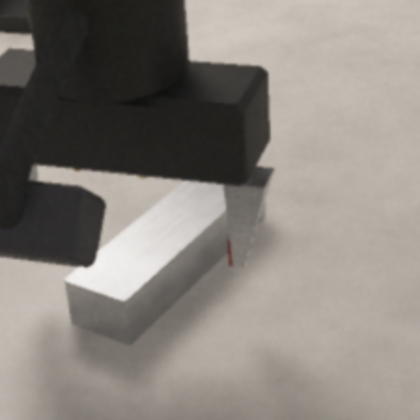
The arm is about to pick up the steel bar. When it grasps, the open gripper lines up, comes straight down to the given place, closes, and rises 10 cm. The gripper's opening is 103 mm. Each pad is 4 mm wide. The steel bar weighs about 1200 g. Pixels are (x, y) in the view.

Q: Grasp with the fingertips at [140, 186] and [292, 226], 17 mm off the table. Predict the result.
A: It swings in the fingers, since they grip too far from its center of mass.
